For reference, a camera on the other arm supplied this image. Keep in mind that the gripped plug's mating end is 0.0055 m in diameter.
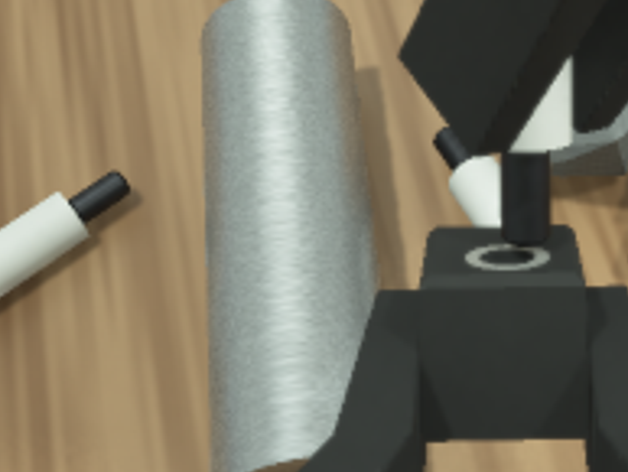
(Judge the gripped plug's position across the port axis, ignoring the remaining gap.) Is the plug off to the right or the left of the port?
It's off to the right.
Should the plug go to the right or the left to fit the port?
It should go to the left.
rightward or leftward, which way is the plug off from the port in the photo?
rightward
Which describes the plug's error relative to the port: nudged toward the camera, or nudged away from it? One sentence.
It's nudged away from the camera.
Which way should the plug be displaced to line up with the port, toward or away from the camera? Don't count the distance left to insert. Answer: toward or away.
toward
